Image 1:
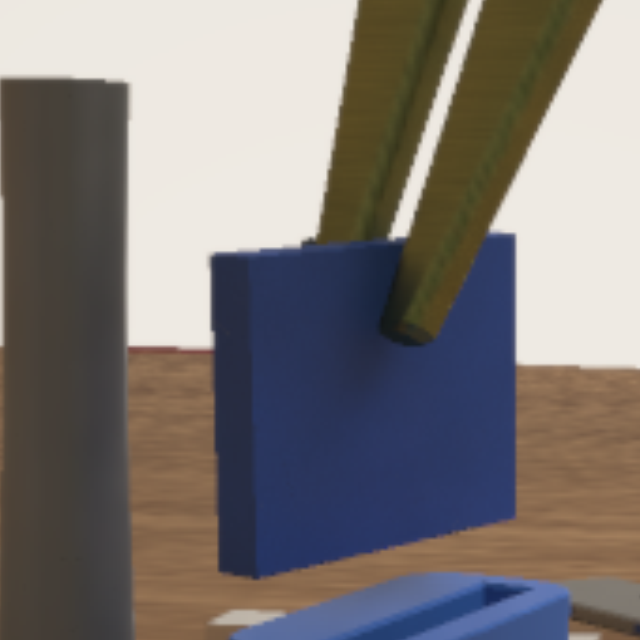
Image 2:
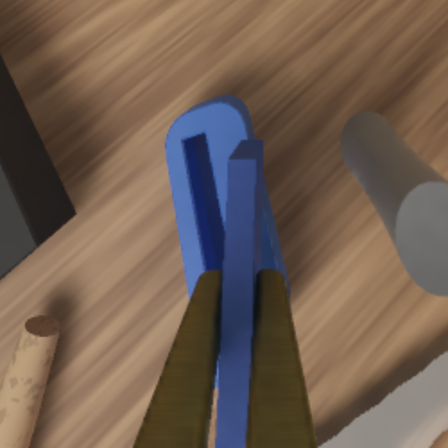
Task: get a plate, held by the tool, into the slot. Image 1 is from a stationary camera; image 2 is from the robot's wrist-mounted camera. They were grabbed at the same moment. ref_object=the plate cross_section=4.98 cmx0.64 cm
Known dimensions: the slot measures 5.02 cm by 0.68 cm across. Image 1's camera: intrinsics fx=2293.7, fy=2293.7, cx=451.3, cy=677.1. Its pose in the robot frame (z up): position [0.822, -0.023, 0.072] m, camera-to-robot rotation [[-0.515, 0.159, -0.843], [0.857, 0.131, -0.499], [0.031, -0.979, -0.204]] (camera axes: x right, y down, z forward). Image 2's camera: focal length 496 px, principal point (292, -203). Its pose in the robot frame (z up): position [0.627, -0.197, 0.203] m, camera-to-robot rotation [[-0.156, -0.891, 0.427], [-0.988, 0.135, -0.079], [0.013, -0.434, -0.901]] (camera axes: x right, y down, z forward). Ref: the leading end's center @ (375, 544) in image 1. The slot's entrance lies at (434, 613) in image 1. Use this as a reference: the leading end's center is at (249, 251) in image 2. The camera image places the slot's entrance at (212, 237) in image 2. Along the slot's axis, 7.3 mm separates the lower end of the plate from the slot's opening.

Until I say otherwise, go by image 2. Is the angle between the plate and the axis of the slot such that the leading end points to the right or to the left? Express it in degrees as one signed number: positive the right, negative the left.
1
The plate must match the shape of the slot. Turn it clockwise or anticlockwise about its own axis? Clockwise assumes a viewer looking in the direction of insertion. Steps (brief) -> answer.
Across its leading end, its midline runs from (237, 251) to (261, 250)
Matched to the slot, that would run from (238, 255) to (261, 246)
So it's rolled about 17° clockwise
So: anticlockwise
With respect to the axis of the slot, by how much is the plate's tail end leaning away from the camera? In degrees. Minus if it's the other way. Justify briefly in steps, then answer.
Leading end at (249, 251)
30 mm back along its center line: (240, 293)
If it were straight, that would be at (240, 305)
The difference has a component of 10.5 px nearer to the camera
At about 6.15 px/mm, that's 10.5 / 6.15 = 1.7 mm
Its tail end leans asin(1.7 / 30) = 3° that way, so its leading end points further from the camera
So: -3
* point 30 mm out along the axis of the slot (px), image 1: (441, 373)
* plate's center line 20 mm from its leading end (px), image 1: (373, 388)
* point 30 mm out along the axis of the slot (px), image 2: (195, 285)
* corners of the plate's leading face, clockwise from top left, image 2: (241, 139), (263, 139), (259, 384), (233, 385)
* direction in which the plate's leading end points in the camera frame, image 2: [-0.01, 0.49, 0.87]
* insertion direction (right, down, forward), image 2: [-0.01, 0.43, 0.90]
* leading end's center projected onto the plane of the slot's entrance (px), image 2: (251, 240)
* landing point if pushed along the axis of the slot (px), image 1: (373, 600)
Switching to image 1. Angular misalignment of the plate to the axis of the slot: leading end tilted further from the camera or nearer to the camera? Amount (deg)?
3 degrees further
